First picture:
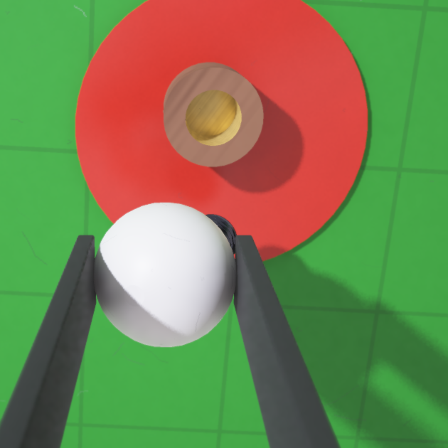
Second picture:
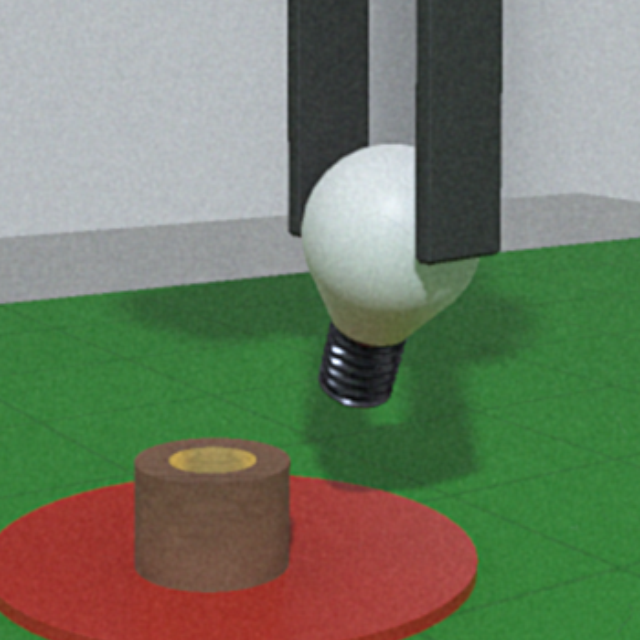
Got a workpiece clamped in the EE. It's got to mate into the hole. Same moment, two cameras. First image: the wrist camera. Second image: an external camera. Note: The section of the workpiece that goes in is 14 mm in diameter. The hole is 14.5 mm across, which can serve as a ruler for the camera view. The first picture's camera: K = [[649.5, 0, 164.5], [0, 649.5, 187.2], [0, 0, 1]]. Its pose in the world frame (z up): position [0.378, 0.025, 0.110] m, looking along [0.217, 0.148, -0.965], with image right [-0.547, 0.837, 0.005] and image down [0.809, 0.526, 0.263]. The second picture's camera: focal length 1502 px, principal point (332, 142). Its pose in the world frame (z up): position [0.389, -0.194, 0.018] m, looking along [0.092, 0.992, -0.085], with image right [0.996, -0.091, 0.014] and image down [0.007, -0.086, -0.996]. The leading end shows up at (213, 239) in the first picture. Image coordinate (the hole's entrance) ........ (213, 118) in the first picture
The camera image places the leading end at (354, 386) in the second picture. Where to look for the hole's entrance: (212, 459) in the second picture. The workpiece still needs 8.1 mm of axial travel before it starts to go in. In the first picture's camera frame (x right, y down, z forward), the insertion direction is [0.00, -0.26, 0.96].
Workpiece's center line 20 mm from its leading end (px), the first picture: (185, 259)
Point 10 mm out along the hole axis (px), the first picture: (216, 124)
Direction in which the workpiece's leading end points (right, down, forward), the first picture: [0.39, -0.16, 0.91]
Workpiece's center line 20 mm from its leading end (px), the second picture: (377, 292)
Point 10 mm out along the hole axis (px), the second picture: (213, 400)
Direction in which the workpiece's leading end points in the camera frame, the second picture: [-0.19, 0.88, 0.44]
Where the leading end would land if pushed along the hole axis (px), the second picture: (353, 430)
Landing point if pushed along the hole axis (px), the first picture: (210, 229)

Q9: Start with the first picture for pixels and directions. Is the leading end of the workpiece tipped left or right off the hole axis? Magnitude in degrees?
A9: 23 degrees right

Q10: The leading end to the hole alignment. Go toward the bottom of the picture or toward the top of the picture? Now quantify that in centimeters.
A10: 3.0 cm up

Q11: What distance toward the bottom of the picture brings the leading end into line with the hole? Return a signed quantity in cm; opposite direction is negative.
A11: -3.0

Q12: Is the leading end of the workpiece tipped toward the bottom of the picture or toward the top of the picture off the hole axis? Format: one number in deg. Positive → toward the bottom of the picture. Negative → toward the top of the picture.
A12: 5

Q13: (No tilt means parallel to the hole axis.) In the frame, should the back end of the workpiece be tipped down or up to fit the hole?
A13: down

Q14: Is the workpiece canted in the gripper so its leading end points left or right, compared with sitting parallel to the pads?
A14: Right

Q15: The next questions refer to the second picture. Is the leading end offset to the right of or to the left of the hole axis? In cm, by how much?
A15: 2.4 cm right
